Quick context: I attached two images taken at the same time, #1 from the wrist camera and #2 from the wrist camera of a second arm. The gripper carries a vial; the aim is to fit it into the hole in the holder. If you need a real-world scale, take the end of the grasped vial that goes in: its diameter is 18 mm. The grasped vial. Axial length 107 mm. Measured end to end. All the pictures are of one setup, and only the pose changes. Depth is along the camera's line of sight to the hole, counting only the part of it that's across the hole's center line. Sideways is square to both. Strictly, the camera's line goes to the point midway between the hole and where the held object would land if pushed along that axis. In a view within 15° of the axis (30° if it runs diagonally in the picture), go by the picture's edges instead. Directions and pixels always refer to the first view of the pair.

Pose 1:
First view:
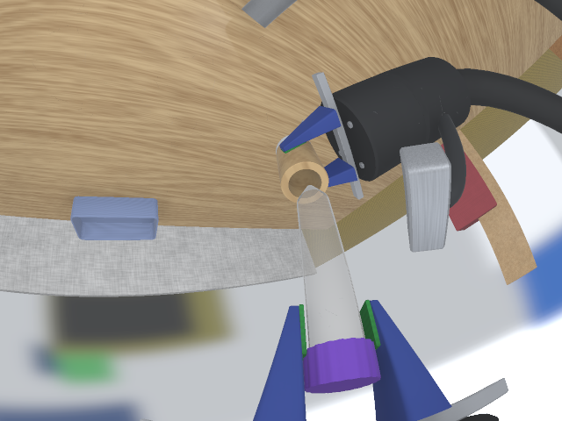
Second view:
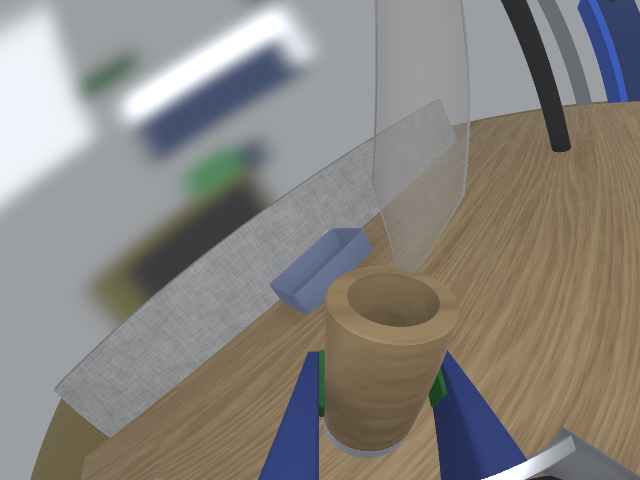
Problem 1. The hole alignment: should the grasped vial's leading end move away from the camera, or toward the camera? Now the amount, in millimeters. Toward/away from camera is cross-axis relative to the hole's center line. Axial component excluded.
away, 1 mm
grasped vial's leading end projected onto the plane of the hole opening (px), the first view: [307, 181]

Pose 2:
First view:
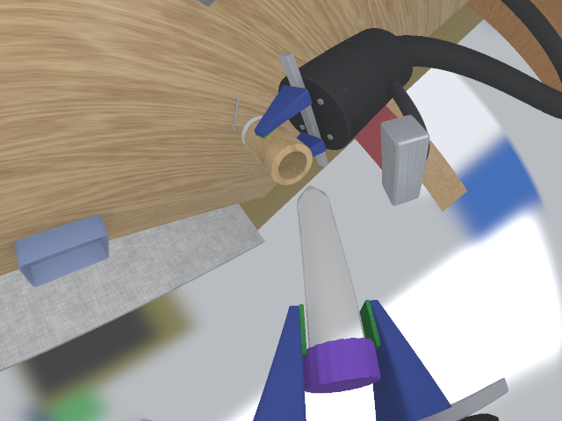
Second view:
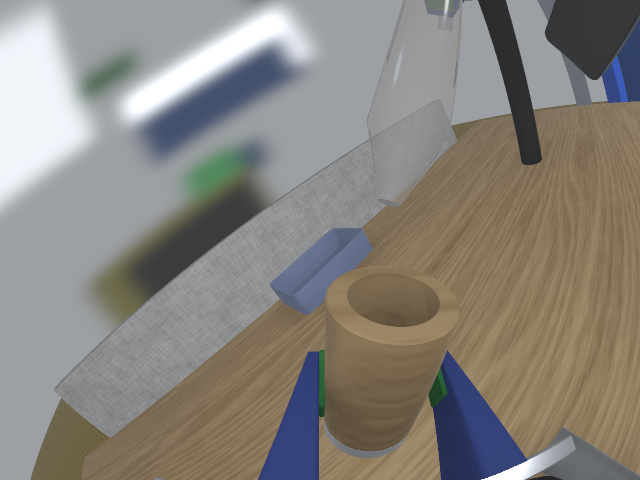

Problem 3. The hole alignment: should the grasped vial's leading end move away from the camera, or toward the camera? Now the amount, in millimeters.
toward, 3 mm
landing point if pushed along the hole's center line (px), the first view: [292, 170]

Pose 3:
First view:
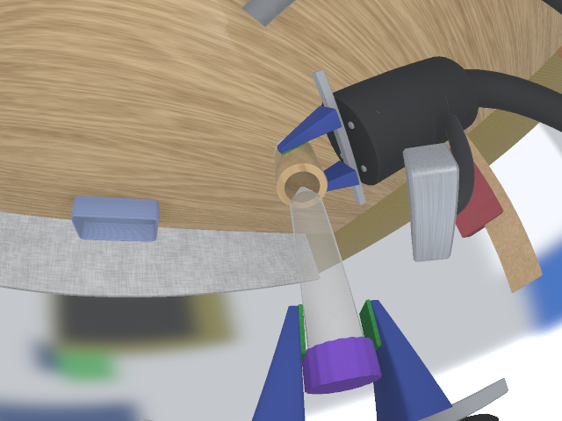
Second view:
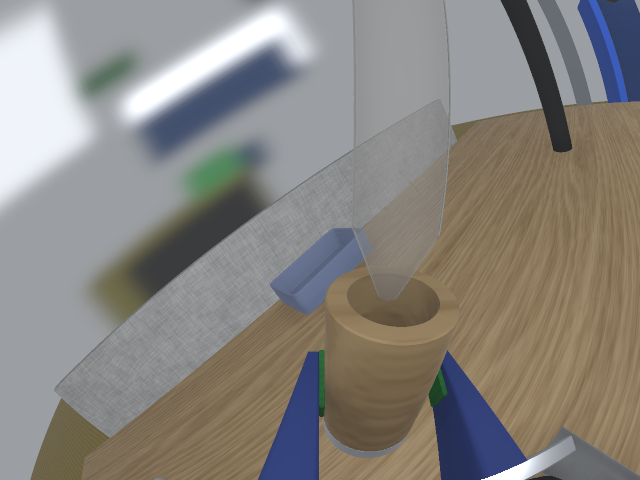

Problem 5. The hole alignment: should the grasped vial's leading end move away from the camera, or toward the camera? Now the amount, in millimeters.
toward, 1 mm
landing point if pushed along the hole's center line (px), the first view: [302, 189]

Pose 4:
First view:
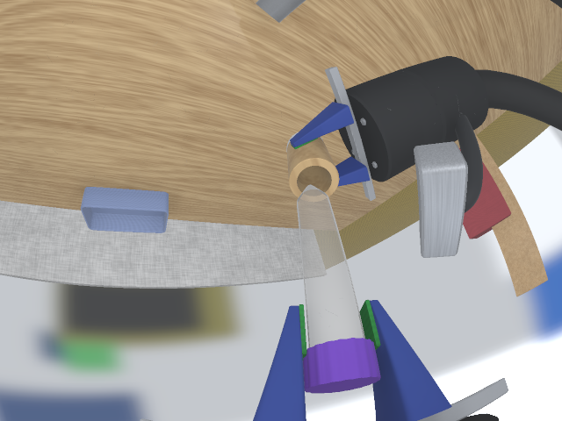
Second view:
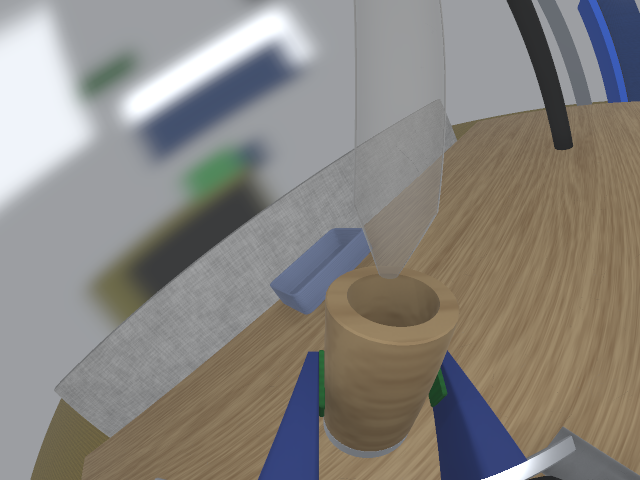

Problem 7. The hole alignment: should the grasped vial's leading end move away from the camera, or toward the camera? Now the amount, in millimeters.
toward, 2 mm
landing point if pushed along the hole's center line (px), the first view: [309, 184]

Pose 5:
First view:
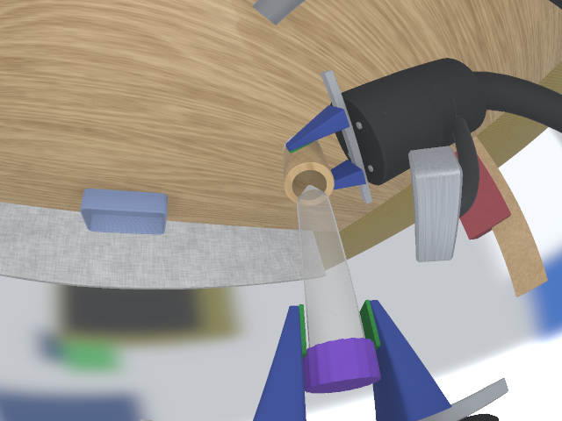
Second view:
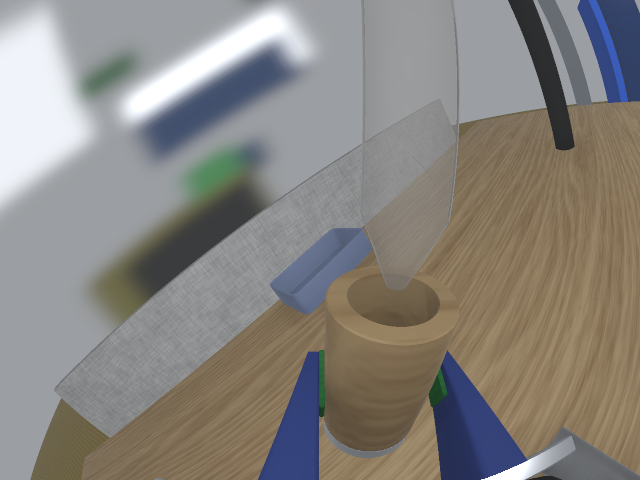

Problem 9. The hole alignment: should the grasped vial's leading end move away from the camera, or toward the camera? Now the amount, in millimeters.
0 mm
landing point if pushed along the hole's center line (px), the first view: [309, 185]
